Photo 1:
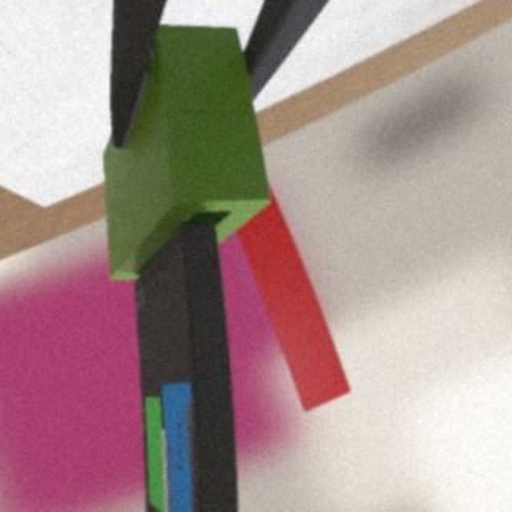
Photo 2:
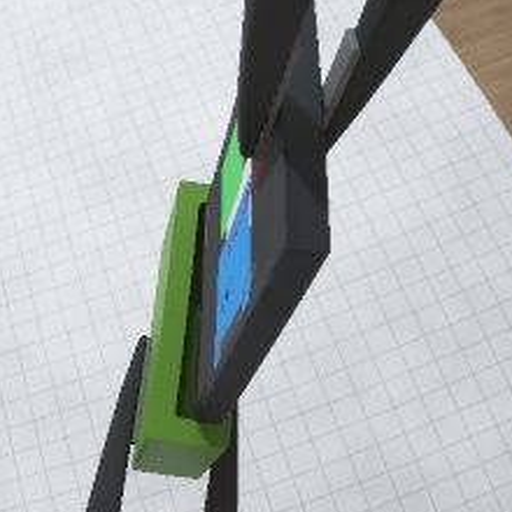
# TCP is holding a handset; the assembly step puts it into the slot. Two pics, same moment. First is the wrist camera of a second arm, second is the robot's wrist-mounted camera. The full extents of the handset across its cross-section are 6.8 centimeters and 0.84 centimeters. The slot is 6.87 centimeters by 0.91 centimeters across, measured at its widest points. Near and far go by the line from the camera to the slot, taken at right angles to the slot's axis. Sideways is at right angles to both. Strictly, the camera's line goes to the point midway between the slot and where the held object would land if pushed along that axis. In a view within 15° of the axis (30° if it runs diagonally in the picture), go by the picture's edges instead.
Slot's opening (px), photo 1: (174, 249)
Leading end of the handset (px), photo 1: (167, 256)
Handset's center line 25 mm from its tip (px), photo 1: (175, 348)
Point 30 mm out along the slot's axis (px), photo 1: (182, 358)
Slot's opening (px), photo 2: (203, 306)
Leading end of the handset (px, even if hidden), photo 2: (214, 310)
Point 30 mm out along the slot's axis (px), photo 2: (222, 263)
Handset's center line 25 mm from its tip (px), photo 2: (228, 274)
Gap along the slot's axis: 2 mm
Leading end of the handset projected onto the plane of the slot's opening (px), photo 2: (212, 313)
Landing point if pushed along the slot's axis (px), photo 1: (166, 247)

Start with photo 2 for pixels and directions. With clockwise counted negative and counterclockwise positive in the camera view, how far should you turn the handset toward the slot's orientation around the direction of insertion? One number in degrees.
-3.1°

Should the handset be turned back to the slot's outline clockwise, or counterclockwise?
clockwise

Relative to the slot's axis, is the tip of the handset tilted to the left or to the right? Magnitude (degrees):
1.1° right

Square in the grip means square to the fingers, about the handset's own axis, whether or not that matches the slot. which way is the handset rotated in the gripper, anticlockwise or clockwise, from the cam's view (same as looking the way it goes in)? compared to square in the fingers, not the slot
clockwise

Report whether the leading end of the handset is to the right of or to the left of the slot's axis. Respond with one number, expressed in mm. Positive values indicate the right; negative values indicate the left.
+3

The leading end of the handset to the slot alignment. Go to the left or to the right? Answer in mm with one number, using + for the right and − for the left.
-3

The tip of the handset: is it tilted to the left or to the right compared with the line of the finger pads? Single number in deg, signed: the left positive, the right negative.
-1.1

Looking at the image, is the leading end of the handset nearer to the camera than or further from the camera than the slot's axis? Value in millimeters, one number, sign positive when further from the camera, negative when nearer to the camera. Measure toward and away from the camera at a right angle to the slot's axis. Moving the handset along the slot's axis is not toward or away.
-1

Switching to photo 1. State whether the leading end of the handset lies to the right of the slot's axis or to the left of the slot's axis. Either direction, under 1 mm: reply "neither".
Left

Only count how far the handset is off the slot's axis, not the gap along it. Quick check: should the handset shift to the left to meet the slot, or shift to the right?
It should shift to the right.
